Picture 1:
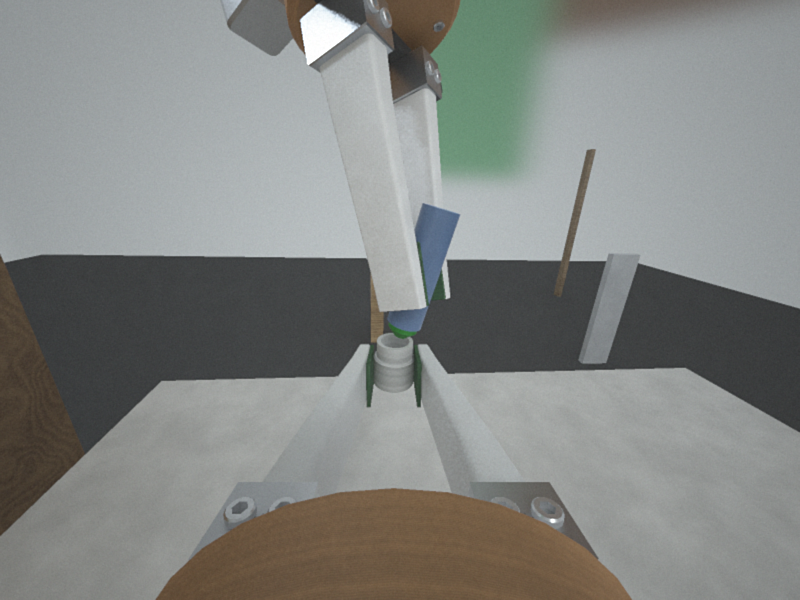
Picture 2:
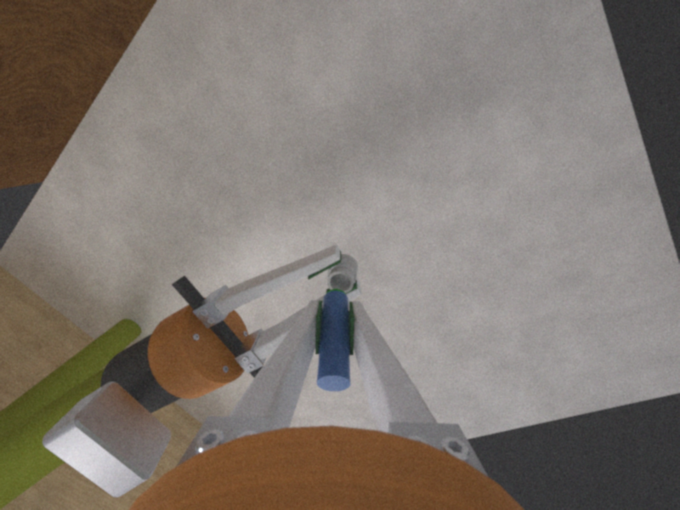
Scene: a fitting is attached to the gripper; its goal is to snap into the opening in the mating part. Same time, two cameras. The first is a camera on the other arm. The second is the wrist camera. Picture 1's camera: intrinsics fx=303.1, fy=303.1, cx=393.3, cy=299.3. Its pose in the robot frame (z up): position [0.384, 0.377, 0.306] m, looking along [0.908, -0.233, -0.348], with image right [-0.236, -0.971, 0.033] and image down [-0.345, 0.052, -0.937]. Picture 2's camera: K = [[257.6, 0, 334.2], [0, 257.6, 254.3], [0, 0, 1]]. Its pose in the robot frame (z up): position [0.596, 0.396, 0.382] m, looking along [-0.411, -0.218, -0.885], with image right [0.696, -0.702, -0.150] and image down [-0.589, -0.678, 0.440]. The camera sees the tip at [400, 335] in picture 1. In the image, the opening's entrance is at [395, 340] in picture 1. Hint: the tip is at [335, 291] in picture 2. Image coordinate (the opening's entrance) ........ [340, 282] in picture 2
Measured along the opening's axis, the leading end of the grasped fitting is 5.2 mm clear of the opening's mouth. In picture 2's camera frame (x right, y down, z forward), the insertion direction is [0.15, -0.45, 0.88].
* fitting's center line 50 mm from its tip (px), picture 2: [334, 361]

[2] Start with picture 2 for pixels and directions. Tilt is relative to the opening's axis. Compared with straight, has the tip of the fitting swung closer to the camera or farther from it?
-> closer

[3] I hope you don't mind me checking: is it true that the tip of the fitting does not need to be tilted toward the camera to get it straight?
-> Yes

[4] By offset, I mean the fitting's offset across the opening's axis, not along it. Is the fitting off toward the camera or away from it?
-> away

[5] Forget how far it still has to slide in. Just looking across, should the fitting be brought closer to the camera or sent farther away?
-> closer

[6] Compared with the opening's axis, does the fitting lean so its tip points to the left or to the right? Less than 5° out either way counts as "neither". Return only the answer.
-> left
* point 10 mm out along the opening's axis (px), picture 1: [395, 322]
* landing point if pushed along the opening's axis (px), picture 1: [399, 344]
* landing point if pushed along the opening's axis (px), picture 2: [337, 287]
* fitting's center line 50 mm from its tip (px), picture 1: [432, 235]
